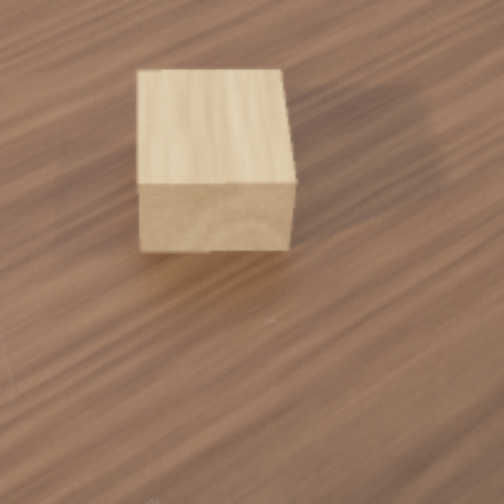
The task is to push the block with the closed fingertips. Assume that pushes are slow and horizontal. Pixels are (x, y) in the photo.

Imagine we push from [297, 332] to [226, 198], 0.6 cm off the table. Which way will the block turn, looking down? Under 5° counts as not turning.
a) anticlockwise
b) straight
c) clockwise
b

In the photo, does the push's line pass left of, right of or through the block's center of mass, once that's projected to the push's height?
Through it

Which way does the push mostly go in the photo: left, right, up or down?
up
